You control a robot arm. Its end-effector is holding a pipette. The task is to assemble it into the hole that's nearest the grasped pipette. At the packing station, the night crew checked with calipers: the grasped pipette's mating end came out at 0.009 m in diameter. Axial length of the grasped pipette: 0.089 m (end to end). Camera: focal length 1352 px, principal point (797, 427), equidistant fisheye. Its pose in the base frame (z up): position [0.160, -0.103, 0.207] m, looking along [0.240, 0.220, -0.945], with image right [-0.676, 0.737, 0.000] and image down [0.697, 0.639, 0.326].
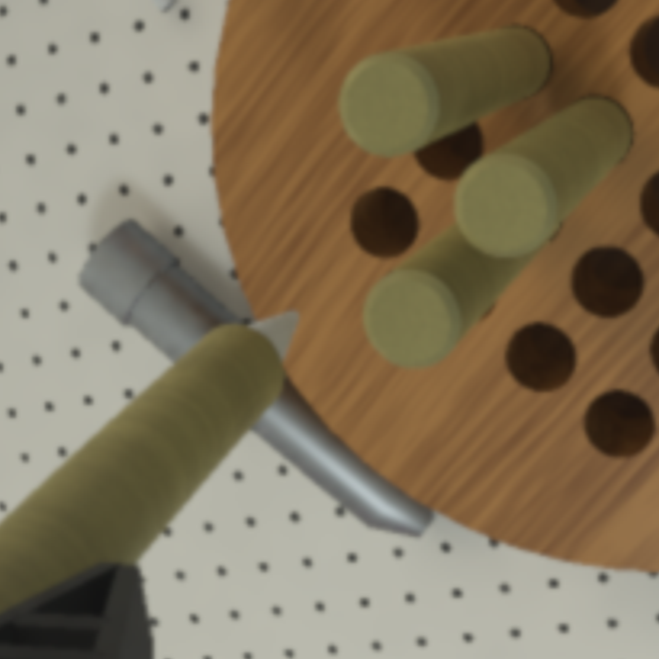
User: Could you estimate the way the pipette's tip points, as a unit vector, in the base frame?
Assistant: [0.00, -0.06, -1.00]
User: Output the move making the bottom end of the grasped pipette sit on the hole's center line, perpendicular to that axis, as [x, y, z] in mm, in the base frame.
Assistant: [-3.1, -3.1, 0.0]
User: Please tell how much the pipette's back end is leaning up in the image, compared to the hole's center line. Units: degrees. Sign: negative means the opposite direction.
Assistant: -2
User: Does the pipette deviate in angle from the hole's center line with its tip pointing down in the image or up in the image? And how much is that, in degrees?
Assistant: up, 2 deg
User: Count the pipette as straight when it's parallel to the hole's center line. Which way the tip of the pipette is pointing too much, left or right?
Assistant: It points too much to the left.
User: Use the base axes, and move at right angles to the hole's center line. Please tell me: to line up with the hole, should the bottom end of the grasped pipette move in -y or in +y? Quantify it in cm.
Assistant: -y, 0.31 cm
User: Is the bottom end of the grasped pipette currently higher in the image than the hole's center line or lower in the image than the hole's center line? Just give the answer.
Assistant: lower
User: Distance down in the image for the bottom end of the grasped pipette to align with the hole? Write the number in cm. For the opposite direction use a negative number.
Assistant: -0.44
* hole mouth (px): (384, 222)
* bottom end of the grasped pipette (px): (293, 317)
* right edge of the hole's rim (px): (419, 221)
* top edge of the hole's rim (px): (381, 186)
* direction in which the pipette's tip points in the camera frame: [-0.05, -0.36, 0.93]
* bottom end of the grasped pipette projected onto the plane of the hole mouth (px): (387, 249)
